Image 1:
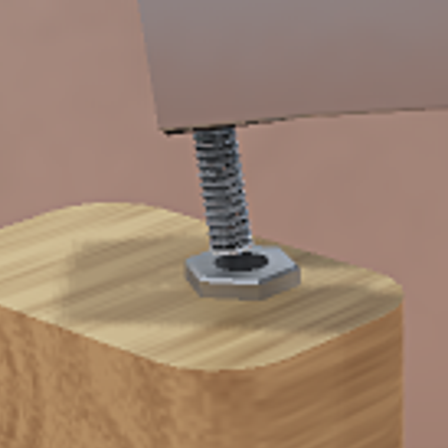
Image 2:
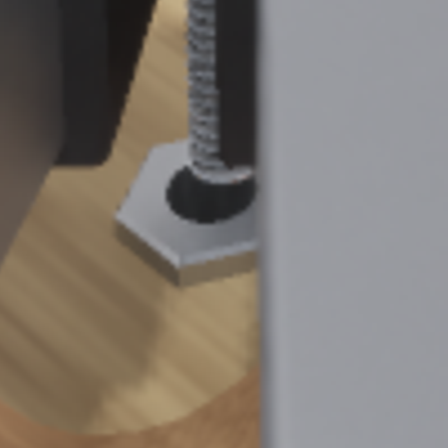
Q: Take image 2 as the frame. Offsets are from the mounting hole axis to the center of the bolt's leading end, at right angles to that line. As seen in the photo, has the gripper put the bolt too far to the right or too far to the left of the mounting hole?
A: It has put it too far to the right.

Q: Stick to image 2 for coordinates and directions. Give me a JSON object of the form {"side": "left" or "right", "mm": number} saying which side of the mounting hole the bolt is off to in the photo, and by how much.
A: {"side": "right", "mm": 0.9}

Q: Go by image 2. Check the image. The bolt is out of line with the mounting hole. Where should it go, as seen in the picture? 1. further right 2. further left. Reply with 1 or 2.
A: 2

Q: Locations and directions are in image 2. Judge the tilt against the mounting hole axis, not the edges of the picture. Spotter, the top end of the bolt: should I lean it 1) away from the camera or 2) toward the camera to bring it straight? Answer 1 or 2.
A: 2

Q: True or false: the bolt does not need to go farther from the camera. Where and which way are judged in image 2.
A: True

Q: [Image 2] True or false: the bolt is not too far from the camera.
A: False
